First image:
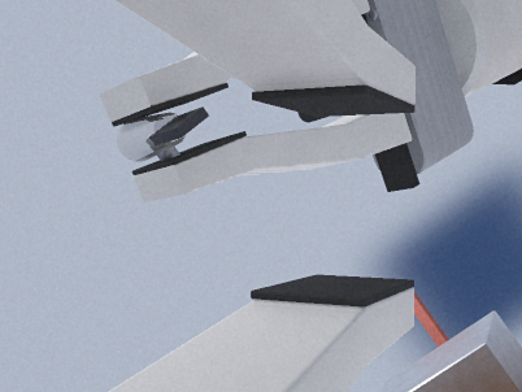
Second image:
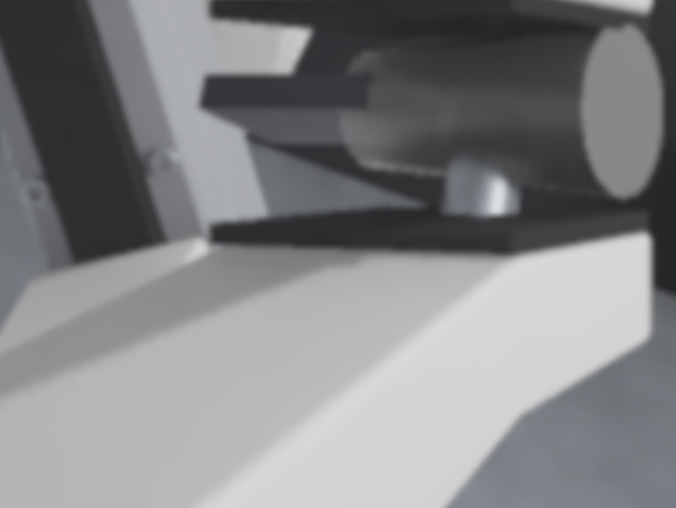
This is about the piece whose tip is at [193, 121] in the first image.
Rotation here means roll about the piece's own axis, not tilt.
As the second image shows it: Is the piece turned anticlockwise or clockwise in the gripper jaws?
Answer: clockwise

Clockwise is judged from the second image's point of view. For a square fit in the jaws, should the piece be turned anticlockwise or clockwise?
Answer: anticlockwise

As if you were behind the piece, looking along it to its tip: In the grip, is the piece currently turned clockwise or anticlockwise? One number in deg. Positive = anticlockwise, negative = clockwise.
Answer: -16

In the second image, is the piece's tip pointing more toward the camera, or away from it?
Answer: away

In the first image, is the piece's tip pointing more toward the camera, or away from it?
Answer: toward
